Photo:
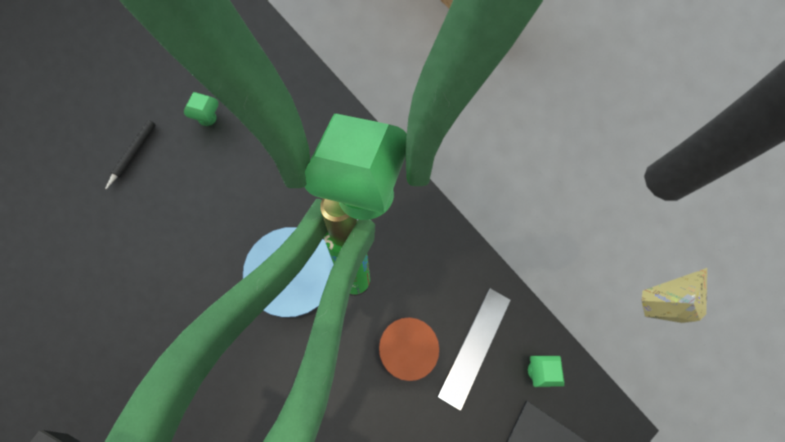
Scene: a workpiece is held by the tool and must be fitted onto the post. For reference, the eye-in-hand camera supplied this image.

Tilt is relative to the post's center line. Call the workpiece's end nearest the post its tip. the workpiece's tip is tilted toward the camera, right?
yes
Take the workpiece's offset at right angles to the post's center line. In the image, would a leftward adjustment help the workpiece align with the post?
Yes
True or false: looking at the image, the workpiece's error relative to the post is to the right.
True
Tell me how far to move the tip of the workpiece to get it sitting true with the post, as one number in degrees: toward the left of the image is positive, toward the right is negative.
5°
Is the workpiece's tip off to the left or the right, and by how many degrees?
The right, 5°
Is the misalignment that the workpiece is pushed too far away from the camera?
Yes
